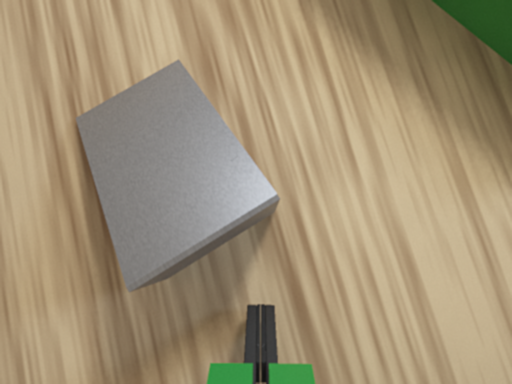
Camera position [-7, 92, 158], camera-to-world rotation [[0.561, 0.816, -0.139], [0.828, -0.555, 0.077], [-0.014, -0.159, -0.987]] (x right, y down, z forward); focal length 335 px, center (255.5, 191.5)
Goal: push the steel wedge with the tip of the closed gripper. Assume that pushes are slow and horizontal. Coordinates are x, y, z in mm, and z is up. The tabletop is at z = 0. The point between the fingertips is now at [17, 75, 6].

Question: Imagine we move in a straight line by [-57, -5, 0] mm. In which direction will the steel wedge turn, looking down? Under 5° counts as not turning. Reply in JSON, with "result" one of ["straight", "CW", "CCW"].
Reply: {"result": "CW"}
